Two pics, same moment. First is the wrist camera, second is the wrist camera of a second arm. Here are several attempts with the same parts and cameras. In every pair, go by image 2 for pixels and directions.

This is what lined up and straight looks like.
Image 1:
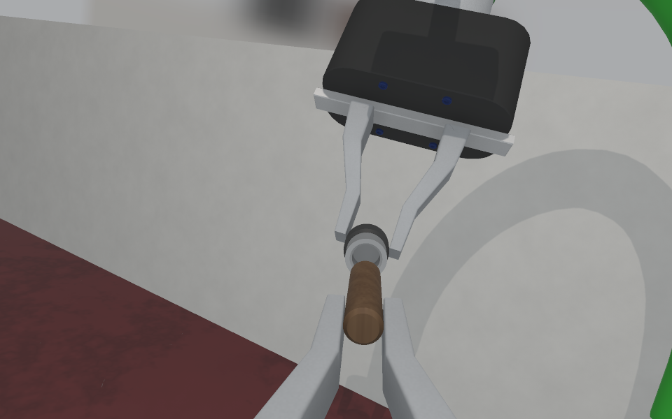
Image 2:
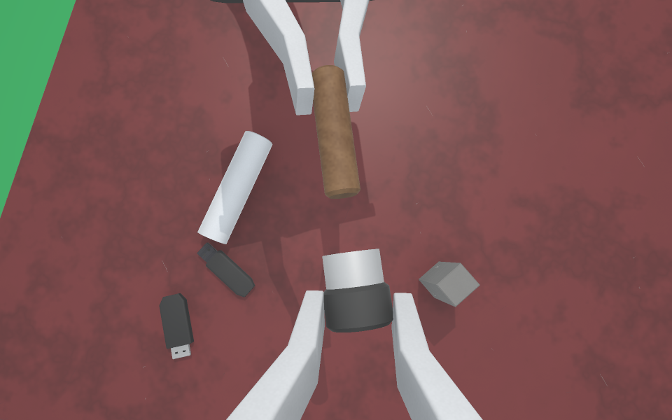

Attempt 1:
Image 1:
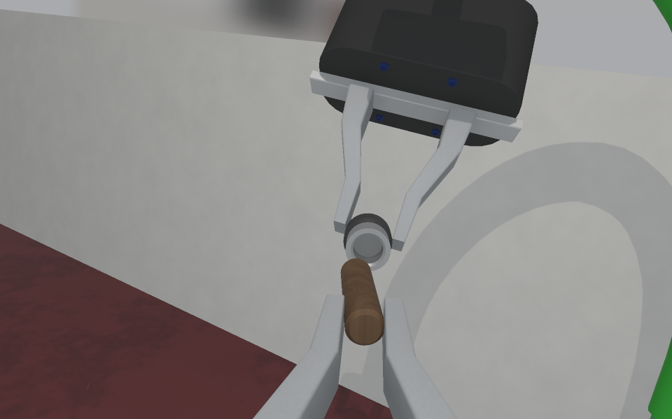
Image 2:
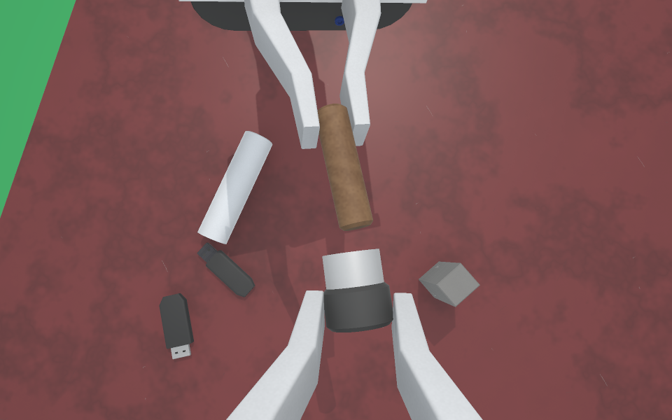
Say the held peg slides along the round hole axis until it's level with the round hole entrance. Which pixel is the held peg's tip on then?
[360, 252]

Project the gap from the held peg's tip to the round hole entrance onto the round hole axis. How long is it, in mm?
8.6 mm

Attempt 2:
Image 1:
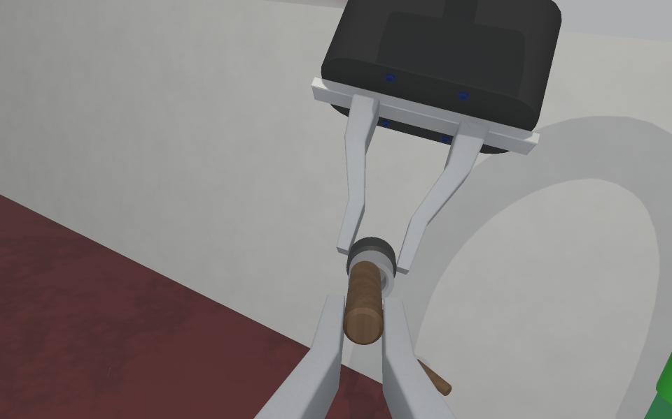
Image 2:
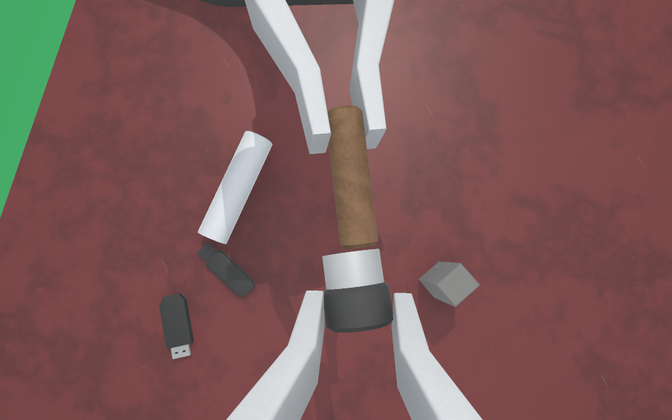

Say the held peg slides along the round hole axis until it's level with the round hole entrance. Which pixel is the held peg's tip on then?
[360, 251]

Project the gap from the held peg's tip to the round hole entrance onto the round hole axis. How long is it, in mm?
1.3 mm

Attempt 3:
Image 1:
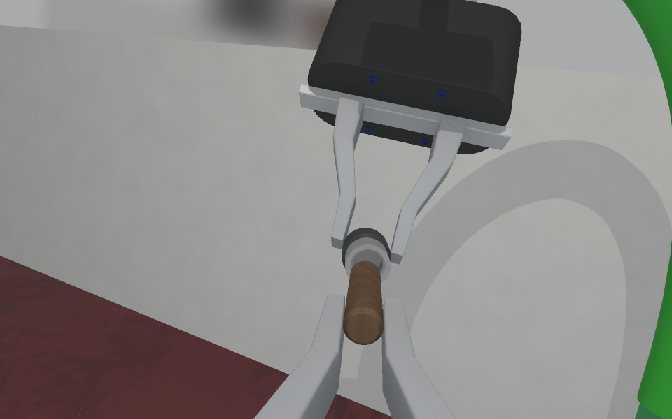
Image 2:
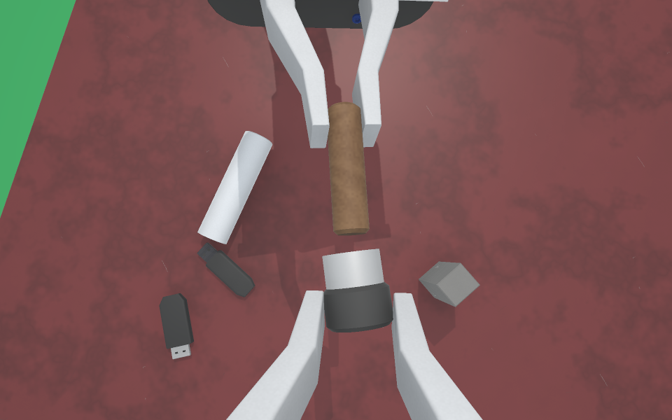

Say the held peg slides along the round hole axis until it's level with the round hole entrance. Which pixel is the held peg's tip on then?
[354, 252]

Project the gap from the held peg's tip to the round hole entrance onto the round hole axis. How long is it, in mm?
6.2 mm
